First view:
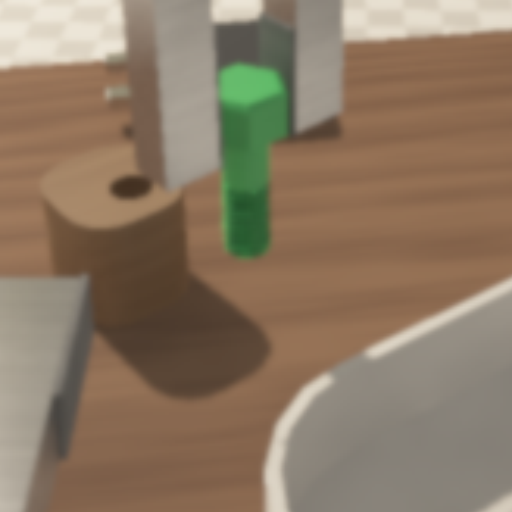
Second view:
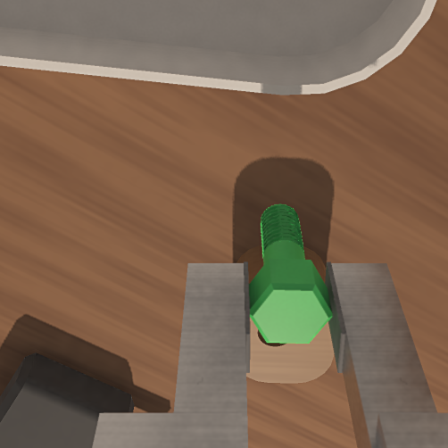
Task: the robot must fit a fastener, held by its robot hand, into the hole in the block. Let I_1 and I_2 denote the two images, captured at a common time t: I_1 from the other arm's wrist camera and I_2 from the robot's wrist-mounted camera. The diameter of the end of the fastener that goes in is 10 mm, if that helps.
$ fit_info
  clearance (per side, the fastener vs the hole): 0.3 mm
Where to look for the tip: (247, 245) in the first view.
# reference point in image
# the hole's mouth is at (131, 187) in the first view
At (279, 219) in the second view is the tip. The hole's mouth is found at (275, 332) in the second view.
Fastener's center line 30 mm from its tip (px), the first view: (244, 123)
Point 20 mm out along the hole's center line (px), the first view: (124, 114)
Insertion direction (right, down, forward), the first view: [0.01, 0.85, 0.52]
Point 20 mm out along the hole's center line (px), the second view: (279, 382)
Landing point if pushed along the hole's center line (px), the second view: (277, 205)
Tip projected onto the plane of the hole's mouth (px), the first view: (248, 273)
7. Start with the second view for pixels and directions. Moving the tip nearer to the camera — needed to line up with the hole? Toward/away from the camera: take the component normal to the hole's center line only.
No
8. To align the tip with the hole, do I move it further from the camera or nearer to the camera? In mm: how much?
Further, 42.9 mm
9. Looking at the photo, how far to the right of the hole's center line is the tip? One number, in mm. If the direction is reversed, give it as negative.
4.0
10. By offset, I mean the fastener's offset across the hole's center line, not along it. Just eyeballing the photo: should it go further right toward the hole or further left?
It should go further left.
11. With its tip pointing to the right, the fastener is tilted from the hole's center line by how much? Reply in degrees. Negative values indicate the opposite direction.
0
